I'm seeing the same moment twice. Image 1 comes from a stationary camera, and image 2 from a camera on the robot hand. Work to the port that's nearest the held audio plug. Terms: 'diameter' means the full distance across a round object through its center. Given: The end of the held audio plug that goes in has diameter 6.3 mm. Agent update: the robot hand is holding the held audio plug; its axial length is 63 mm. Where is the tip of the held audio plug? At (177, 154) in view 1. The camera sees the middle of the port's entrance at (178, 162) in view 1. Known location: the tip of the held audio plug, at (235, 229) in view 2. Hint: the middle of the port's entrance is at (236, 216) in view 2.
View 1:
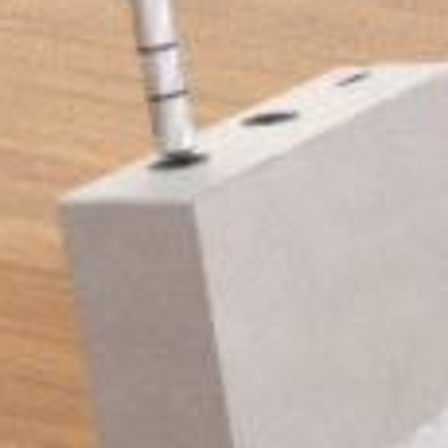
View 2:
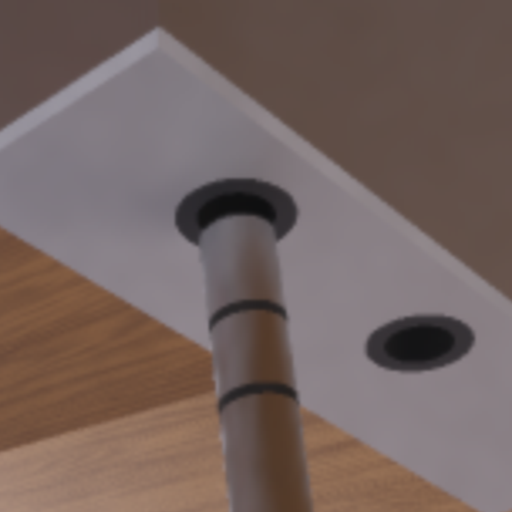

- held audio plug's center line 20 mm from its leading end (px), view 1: (154, 28)
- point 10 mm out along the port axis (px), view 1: (168, 99)
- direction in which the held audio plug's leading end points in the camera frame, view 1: [0.19, 0.98, 0.10]
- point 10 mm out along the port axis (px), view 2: (239, 319)
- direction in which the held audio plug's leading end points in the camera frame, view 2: [-0.07, -0.91, 0.40]
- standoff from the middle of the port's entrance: 1 mm
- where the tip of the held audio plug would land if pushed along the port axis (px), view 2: (235, 216)
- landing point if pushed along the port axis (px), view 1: (178, 162)
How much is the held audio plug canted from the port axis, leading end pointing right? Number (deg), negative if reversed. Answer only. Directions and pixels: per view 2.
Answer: -4
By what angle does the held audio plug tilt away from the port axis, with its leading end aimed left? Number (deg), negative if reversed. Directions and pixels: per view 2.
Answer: 4
